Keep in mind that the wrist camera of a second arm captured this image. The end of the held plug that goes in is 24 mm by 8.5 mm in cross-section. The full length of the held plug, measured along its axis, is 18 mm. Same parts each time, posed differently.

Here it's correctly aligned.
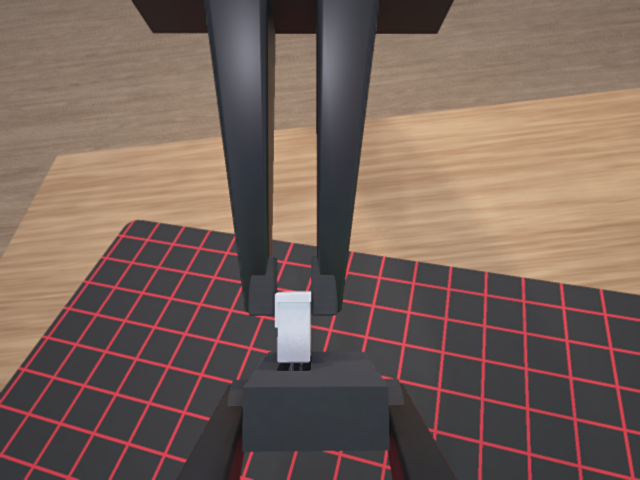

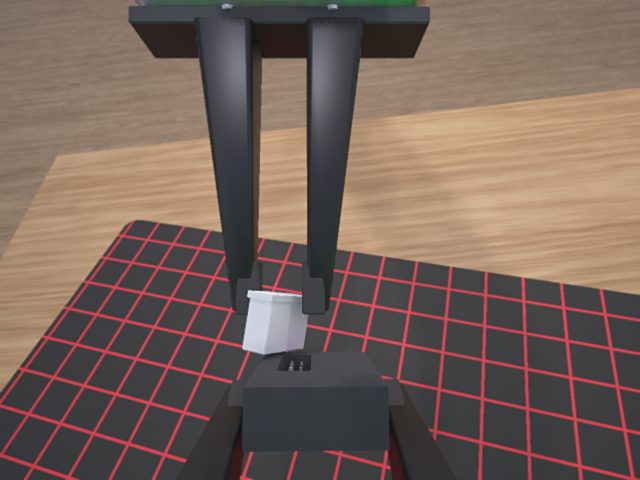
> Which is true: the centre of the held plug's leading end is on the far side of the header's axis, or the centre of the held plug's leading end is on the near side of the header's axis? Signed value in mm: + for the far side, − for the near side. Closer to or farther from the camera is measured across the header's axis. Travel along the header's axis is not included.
15.5

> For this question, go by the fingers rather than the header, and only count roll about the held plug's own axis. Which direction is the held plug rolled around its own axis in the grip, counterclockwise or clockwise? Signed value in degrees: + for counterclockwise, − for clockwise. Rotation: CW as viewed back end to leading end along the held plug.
-28

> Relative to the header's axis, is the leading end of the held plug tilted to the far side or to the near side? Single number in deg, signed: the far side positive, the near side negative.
1

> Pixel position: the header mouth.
(295, 362)

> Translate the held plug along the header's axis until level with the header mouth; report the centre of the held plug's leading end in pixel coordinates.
(274, 353)

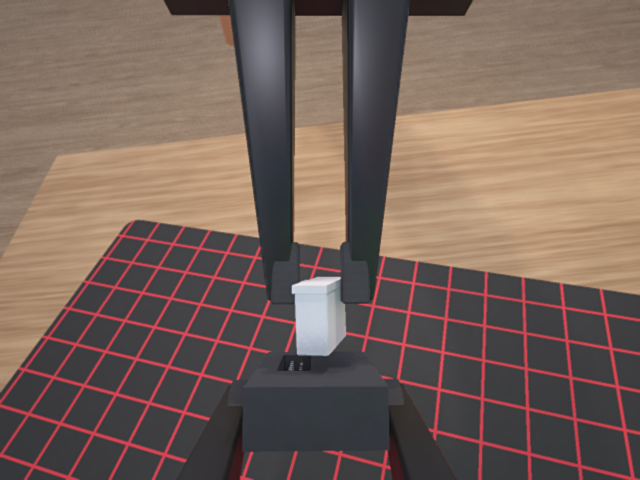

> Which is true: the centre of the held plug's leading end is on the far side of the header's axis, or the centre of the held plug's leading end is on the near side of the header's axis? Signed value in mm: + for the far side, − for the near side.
-5.2

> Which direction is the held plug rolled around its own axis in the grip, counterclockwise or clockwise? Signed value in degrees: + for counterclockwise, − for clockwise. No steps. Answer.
-15

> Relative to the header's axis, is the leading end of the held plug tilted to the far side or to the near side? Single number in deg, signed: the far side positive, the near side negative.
5

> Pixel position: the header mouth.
(295, 362)

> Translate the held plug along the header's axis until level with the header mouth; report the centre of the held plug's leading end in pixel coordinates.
(323, 365)

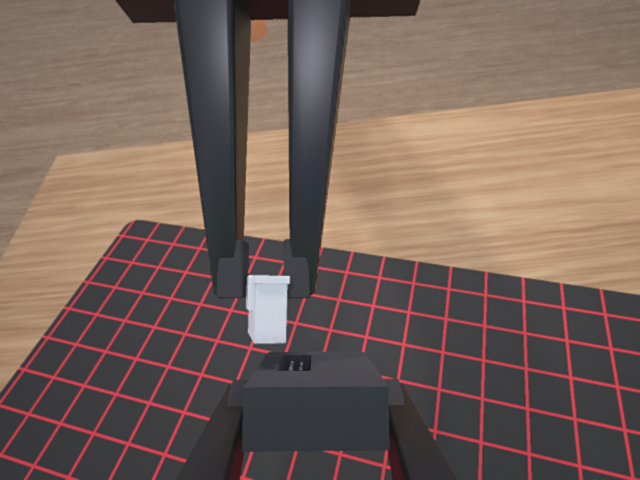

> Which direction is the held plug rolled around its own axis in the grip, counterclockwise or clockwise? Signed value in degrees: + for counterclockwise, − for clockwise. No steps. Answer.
15

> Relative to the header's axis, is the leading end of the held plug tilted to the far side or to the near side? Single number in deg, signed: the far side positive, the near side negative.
0

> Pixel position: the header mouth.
(295, 362)

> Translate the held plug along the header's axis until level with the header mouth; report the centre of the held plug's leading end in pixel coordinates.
(265, 362)

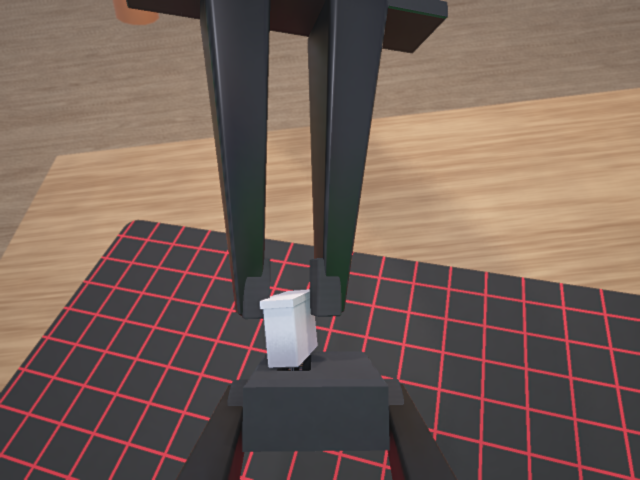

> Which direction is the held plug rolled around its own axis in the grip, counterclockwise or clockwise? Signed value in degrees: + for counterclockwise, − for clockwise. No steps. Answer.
-28

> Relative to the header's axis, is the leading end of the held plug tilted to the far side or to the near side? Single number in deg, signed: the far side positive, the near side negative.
3

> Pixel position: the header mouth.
(295, 362)

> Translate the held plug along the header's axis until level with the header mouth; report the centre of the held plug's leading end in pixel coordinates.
(295, 362)

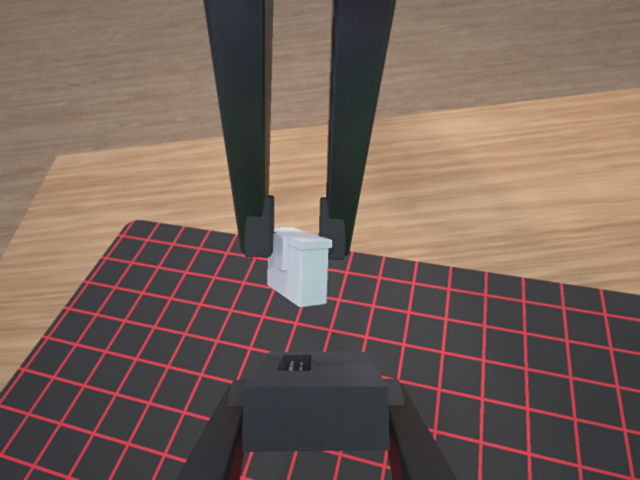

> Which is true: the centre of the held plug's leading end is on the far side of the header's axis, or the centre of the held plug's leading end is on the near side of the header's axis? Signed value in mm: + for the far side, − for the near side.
0.1

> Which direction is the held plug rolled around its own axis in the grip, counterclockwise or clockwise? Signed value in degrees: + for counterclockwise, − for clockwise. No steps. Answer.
28

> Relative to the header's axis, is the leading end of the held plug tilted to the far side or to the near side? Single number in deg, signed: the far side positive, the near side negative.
15

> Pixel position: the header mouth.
(295, 362)

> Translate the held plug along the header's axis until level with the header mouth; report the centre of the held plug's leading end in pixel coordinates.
(295, 362)

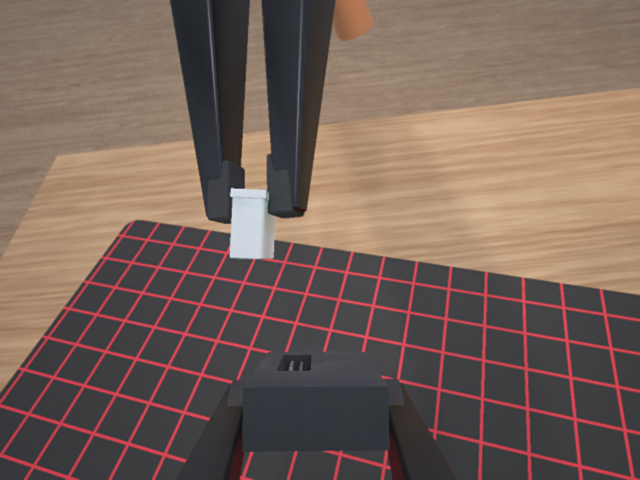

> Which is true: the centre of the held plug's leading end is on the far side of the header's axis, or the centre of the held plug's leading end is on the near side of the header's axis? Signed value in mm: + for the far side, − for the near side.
-3.0

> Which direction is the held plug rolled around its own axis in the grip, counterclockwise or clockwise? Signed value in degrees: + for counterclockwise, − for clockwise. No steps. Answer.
20

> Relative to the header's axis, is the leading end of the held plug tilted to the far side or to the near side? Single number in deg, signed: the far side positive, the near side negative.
3

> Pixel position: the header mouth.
(295, 362)

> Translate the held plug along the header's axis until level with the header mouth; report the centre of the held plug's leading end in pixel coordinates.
(252, 365)

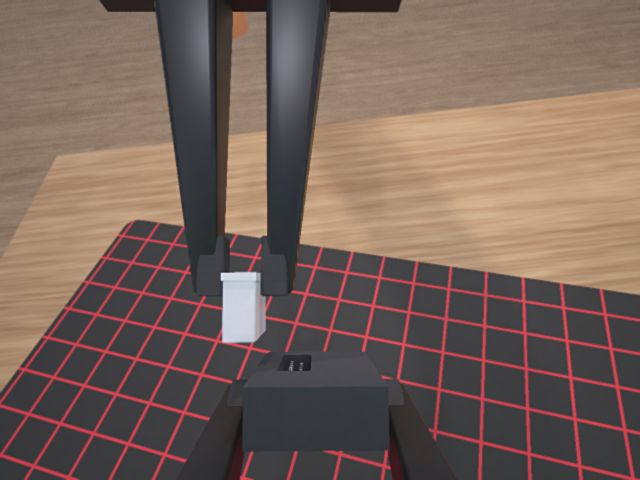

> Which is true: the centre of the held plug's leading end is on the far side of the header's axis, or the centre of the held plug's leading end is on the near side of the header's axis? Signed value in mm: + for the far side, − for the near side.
-1.7

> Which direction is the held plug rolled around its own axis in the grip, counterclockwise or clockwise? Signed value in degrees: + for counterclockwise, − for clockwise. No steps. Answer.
0

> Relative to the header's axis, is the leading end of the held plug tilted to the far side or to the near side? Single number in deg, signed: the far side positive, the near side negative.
0

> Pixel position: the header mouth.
(295, 362)

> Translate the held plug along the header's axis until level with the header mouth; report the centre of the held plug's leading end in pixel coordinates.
(245, 364)
